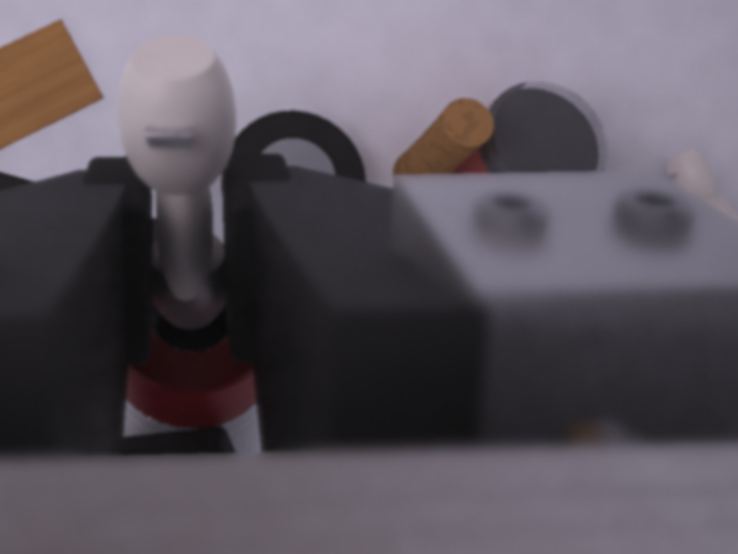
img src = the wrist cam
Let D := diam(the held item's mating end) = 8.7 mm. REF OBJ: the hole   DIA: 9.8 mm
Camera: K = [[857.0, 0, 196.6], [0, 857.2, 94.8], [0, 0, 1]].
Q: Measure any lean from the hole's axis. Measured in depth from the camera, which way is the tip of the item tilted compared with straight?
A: Toward the camera

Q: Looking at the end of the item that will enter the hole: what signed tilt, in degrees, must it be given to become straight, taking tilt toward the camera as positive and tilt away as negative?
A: -3°

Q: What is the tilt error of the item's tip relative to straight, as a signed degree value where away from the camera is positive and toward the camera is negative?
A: -3°

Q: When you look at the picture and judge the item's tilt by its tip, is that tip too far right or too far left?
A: The tip is too far right.

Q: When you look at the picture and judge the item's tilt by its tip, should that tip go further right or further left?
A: The tip should go further left.

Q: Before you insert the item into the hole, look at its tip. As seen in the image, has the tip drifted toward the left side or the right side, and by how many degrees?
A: The right side, 3 degrees
